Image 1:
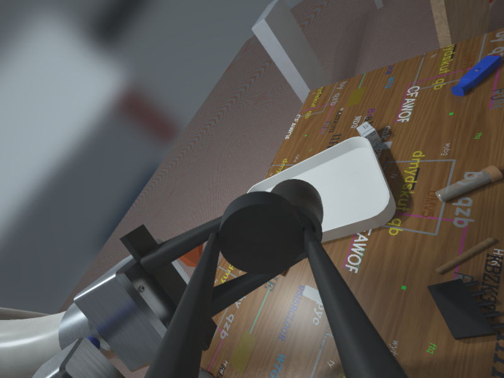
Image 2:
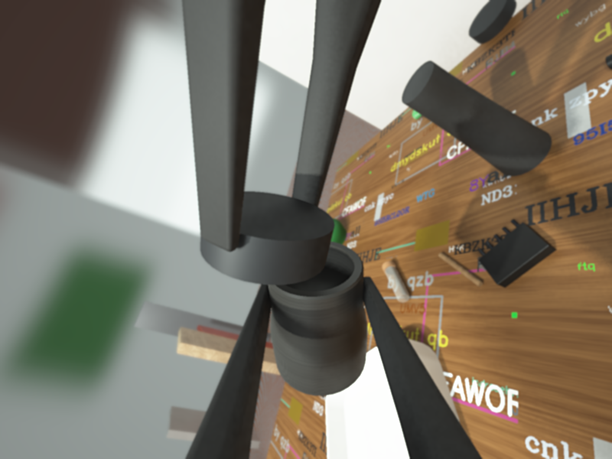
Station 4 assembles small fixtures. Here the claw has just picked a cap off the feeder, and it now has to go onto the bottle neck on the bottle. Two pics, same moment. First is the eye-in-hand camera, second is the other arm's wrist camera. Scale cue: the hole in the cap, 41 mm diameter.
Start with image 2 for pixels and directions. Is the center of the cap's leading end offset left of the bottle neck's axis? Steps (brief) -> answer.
Leading end at [265, 249], bottle neck at [314, 264]
Gap along the axis ≈ 14.2 mm
Pushed straight on, it lands at [270, 279]
Its miss has a component of 45.3 px left
Scale that way ≈ 2.47 px/mm
Offset = 45.3 / 2.47 = 18.3 mm
Final answer: Yes

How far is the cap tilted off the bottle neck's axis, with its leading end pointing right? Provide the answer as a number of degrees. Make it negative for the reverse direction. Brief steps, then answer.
Leading end at [265, 249]
10 mm back along its center line: [268, 224]
If it were straight, that would be at [261, 225]
The difference has a component of 7.4 px right
At about 2.86 px/mm, that's 7.4 / 2.86 = 2.6 mm
Its tail end leans asin(2.6 / 10) = 15° that way, so its leading end points left
Final answer: -15

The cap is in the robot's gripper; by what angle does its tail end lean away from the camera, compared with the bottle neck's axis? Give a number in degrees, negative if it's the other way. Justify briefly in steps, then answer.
Leading end at [265, 249]
10 mm back along its center line: [268, 224]
If it were straight, that would be at [261, 225]
The difference has a component of 1.1 px away from the camera
At about 1.31 px/mm, that's 1.1 / 1.31 = 0.8 mm
Its tail end leans asin(0.8 / 10) = 5° that way, so its leading end points toward the camera
Final answer: 5

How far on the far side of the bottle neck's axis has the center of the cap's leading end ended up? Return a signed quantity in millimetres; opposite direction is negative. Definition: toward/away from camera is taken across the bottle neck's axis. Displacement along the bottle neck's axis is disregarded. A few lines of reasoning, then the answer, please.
Image 2: leading end at [265, 249], bottle neck at [314, 264]
Image 1: leading end at [260, 225], bottle neck at [289, 233]
Let g be the gap along the axis, d the offset away from image 2's camera, and s the offset to the right in image 2
s ≈ -18.3 mm
In image 2 it looks 6.6 mm out along the axis: 0.81 g + 0.59 d + 0.06 s = 6.6
In image 1 it looks -1.3 mm out along the axis: 0.45 g - 0.62 d + 0.64 s = -1.3
Solving: g = 14.2 mm, d = -6.5 mm
Final answer: -6.5
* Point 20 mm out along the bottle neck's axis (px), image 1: [287, 249]
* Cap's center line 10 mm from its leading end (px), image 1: [260, 236]
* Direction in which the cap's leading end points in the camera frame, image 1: [-0.01, -0.43, 0.90]
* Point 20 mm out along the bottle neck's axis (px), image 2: [311, 222]
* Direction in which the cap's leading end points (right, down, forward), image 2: [-0.18, 0.90, 0.39]
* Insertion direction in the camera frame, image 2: [0.07, 0.87, 0.49]
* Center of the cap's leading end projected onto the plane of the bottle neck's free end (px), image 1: [264, 216]

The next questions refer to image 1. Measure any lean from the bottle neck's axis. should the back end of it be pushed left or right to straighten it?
left

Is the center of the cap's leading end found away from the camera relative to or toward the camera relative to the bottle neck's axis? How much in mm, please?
Toward, 6.2 mm

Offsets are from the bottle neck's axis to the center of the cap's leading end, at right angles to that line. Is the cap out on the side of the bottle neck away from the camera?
No
